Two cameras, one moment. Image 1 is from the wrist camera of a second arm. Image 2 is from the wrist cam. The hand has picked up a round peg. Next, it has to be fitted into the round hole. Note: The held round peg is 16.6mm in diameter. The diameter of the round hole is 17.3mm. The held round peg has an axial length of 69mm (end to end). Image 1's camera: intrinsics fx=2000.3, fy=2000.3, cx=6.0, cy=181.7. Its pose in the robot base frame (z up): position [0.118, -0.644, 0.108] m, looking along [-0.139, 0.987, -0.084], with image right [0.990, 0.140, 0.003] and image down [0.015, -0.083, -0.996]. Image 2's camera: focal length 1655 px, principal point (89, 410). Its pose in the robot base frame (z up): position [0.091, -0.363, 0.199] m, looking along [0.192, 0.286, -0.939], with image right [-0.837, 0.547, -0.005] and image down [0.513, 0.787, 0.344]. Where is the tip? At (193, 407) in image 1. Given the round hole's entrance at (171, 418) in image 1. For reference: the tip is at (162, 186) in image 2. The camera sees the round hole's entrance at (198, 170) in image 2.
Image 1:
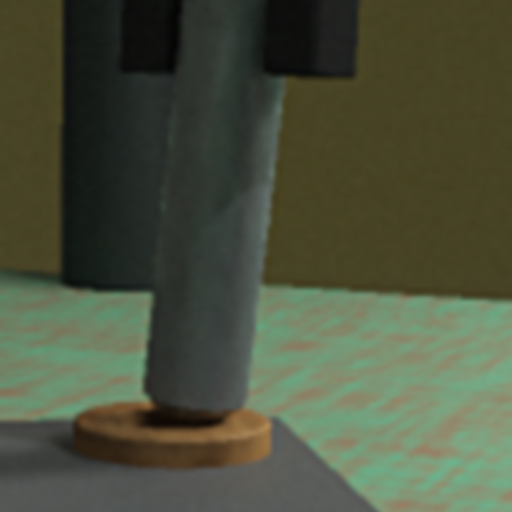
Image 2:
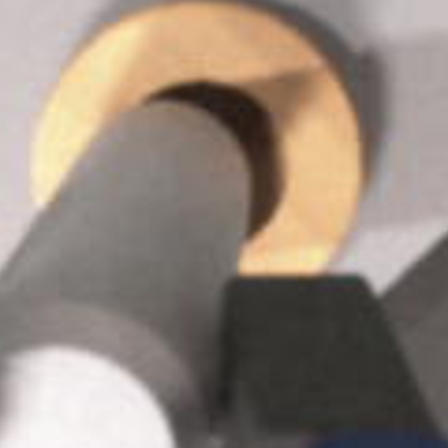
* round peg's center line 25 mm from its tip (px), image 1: (210, 252)
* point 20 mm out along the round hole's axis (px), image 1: (172, 293)
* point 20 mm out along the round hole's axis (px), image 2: (212, 220)
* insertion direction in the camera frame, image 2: [0.00, -0.34, 0.94]
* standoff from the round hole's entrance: 2.1 mm
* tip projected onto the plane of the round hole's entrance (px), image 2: (161, 181)
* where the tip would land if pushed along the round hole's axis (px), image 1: (193, 420)

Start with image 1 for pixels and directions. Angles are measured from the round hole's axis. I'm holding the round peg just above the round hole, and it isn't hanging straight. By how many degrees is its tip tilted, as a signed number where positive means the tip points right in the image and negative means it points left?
-5°

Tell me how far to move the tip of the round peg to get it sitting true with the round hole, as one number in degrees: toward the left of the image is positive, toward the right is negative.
-5°

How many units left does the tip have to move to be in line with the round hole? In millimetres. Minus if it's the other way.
3.4

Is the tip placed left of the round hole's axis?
no

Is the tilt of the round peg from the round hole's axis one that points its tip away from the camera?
yes

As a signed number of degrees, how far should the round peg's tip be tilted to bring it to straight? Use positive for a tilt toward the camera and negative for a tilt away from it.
+4°

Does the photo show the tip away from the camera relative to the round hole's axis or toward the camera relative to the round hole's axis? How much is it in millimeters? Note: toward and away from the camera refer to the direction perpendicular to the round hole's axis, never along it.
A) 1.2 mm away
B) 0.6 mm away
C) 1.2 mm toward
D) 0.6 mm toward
C

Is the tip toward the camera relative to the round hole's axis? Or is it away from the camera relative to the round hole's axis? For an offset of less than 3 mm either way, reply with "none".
none

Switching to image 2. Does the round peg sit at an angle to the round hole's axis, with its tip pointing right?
yes

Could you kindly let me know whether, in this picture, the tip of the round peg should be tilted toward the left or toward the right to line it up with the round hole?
The tip should be tilted toward the left.
